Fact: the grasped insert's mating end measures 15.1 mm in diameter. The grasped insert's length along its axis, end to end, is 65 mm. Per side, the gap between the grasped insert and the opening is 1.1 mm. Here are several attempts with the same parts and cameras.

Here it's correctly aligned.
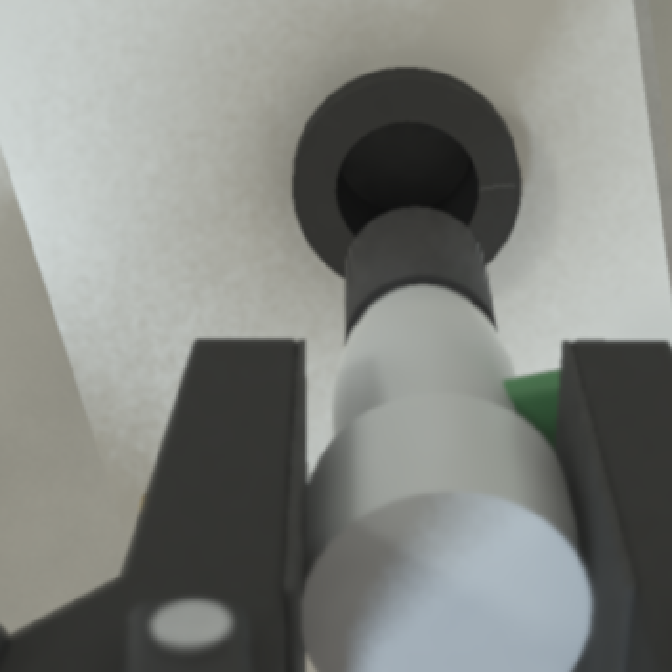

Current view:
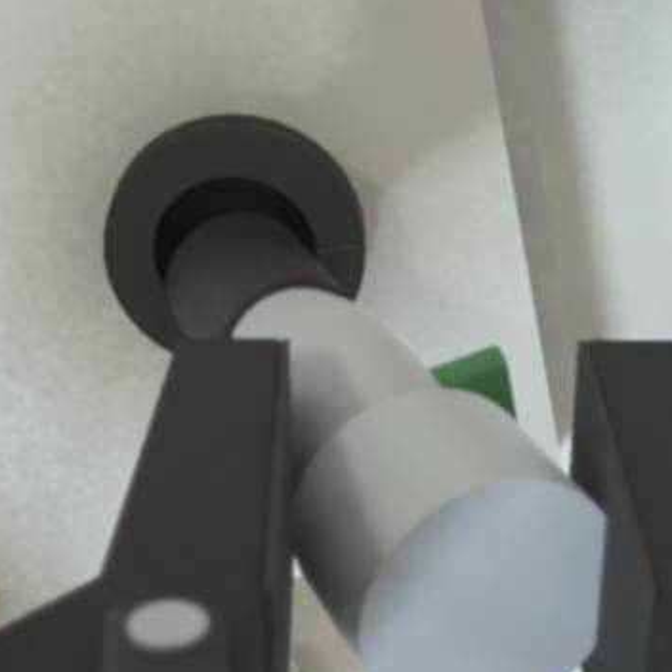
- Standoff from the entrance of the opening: 2.6 mm

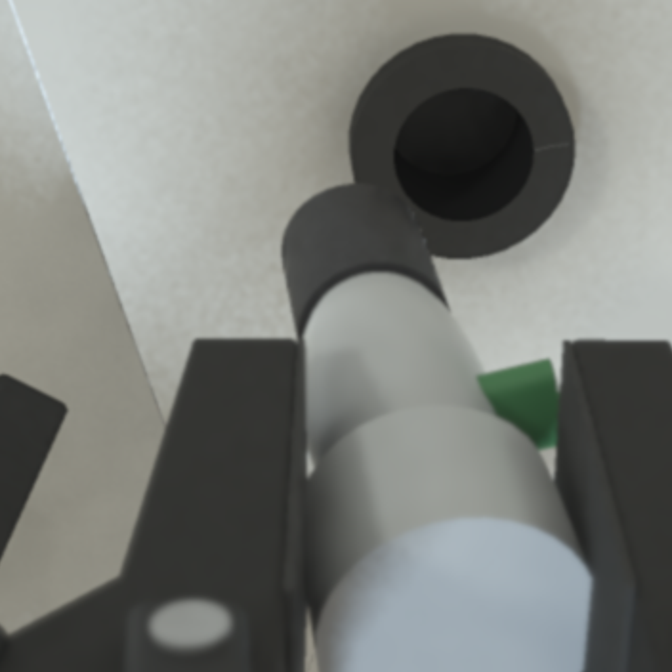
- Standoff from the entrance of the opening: 29.1 mm

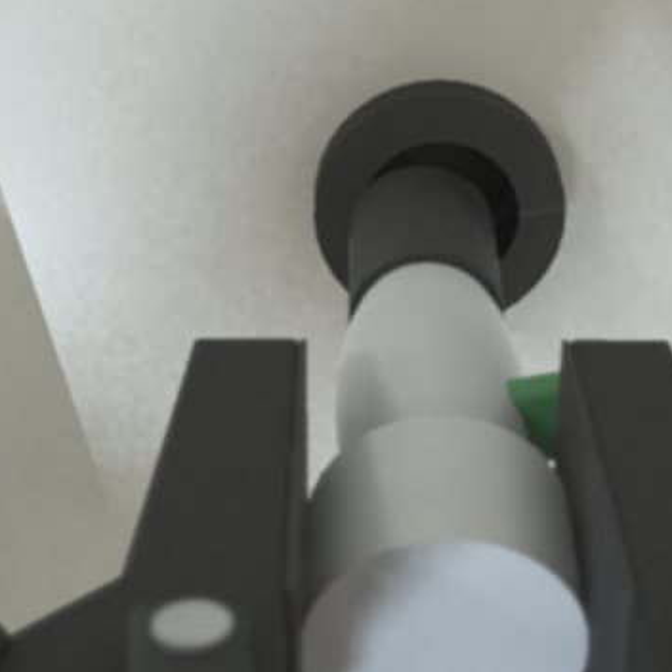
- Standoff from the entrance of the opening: 5.8 mm
